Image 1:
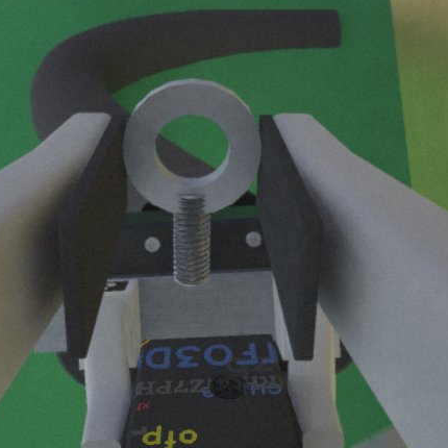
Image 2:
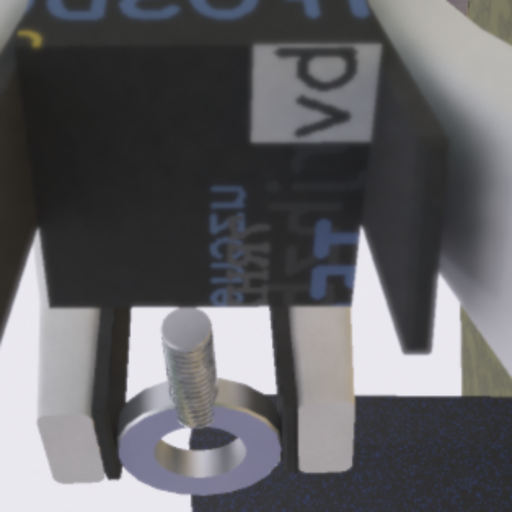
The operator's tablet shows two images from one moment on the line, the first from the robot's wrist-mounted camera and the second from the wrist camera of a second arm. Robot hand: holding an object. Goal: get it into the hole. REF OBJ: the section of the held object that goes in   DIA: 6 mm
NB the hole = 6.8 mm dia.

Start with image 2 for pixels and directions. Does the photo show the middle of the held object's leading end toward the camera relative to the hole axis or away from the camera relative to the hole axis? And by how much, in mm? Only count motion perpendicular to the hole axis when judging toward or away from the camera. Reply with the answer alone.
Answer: 0 mm

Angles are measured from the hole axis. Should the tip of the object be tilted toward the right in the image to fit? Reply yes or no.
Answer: yes

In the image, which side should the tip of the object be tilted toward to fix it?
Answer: Right

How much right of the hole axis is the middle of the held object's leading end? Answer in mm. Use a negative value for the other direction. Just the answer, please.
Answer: -5

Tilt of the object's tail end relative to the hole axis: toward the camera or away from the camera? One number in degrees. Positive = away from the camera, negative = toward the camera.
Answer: 4

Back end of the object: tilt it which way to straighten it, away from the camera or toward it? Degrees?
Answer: Toward the camera, 4°
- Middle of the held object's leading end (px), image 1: (191, 277)
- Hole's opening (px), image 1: (229, 385)
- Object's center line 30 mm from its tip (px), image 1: (192, 100)
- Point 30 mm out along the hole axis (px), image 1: (220, 222)
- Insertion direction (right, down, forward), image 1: [0.06, 0.97, 0.23]
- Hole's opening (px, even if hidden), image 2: (234, 187)
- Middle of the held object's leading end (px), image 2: (186, 327)
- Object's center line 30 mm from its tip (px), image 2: (203, 470)
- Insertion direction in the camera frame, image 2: [-0.01, -0.85, -0.52]
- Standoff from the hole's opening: 21 mm
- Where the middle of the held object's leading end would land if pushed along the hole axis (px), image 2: (182, 188)
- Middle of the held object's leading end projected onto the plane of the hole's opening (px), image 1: (198, 386)
